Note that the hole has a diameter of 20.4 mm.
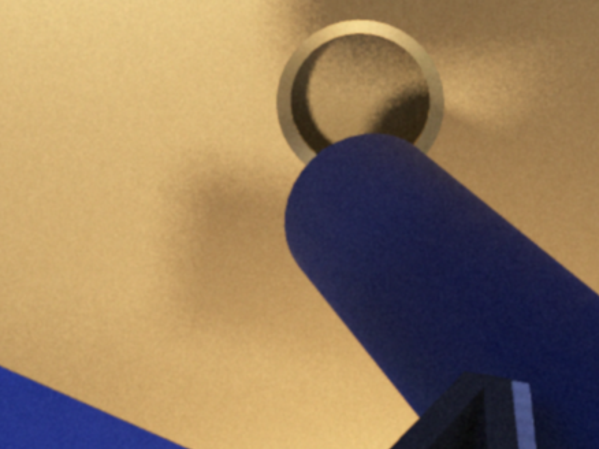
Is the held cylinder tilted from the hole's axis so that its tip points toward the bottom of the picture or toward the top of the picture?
Up
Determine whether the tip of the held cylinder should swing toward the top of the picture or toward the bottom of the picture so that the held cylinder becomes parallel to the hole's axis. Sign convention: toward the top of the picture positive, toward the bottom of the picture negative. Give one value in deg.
-2
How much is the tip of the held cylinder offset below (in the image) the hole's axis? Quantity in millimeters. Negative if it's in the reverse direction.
-0.2
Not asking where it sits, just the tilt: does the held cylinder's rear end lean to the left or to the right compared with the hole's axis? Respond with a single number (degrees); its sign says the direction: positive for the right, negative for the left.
17
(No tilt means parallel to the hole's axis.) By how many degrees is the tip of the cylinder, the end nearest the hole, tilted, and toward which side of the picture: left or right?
17° to the left
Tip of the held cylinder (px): (366, 215)
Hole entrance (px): (360, 104)
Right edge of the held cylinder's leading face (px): (444, 204)
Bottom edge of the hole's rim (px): (362, 172)
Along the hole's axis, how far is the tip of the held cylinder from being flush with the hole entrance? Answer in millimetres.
Unclear from nearly end-on: roughly 36 to 58 mm. A look from the side would settle it.
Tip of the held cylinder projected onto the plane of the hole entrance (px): (354, 103)
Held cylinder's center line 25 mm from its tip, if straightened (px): (374, 296)
